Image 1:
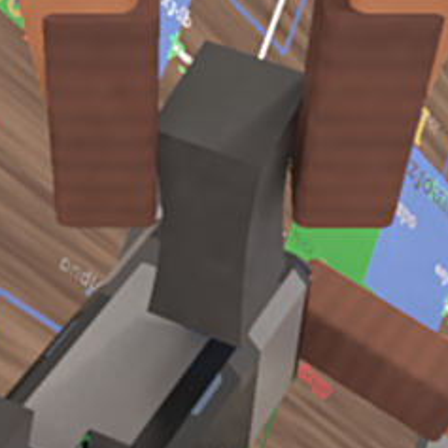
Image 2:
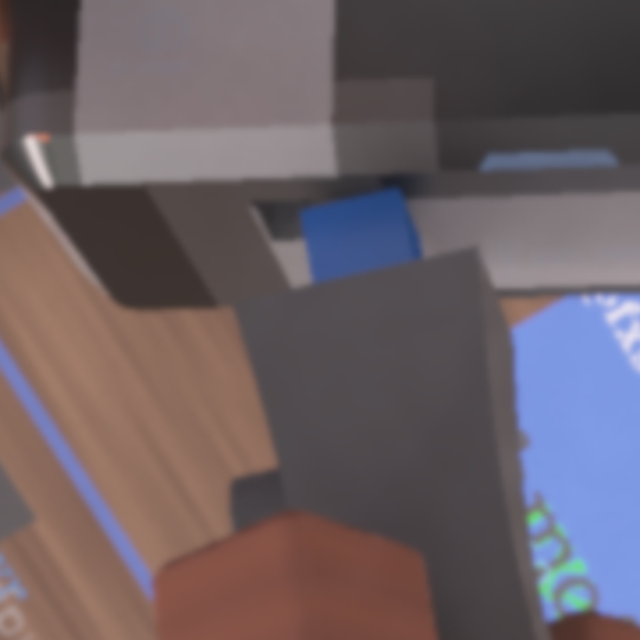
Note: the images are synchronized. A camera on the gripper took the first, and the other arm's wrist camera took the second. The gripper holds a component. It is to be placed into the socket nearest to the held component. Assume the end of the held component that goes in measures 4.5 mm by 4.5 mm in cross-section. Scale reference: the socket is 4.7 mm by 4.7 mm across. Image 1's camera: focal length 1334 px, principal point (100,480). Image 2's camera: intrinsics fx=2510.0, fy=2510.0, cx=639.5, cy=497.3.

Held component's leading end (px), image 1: (213,319)
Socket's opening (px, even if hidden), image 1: (211,305)
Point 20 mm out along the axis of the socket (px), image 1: (225,137)
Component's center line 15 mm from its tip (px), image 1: (222,219)
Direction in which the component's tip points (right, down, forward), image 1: [0.02, 0.49, 0.87]
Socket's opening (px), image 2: (313,220)
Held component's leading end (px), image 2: (360,220)
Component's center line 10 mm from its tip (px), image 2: (396,424)
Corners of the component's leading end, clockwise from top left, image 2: (299,209), (399,186), (419,231), (323,254)
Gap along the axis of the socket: 1 mm
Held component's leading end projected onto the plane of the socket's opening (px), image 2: (360,206)
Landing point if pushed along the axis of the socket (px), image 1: (213,324)
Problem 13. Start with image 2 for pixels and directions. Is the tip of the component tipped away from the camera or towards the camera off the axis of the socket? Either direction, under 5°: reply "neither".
Away
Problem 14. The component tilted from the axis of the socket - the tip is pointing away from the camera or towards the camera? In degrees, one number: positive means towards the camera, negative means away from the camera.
-6
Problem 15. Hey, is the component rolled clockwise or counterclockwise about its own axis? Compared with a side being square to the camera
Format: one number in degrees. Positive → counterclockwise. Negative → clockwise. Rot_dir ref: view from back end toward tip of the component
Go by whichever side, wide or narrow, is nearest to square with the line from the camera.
8
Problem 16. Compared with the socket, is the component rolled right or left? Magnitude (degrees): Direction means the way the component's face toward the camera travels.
3° left
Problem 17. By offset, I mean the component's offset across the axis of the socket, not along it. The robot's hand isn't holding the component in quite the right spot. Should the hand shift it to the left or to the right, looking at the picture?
It should shift it to the left.
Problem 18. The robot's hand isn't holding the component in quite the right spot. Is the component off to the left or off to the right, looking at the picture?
It's off to the right.
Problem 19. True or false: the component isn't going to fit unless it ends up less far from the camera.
False
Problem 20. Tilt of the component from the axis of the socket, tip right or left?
Left
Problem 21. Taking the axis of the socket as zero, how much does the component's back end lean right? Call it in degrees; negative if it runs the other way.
10
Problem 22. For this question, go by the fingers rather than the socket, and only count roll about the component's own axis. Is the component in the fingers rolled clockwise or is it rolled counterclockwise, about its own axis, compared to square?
Clockwise
